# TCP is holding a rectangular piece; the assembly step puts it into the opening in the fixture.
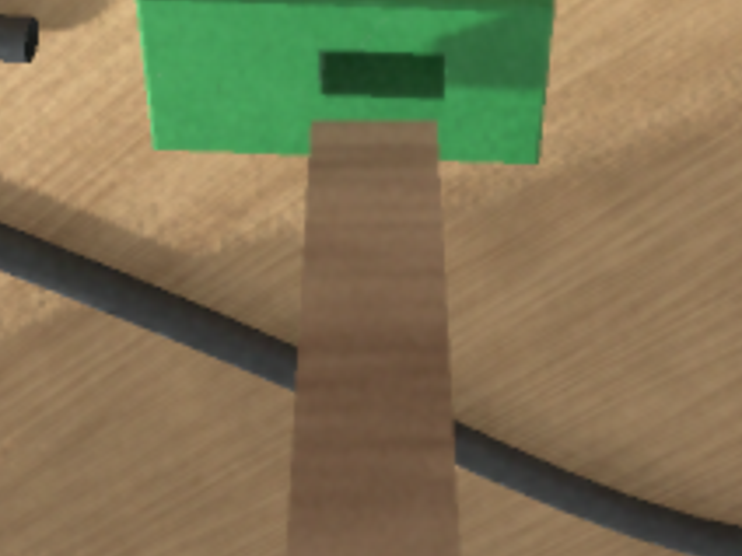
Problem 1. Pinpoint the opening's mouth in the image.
(382, 75)
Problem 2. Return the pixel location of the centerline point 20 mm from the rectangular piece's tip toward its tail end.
(374, 324)
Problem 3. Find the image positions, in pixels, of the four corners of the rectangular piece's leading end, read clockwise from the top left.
(310, 121), (437, 119), (436, 161), (312, 163)
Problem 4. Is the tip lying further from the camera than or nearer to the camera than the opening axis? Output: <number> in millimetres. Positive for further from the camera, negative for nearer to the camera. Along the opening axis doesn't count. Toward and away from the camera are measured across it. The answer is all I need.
3.8
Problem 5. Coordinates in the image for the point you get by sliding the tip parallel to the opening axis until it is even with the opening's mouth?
(377, 102)
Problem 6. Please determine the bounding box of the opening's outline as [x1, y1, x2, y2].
[318, 49, 446, 99]
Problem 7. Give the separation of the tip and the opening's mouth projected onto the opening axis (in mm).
5.1
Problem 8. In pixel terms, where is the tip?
(374, 141)
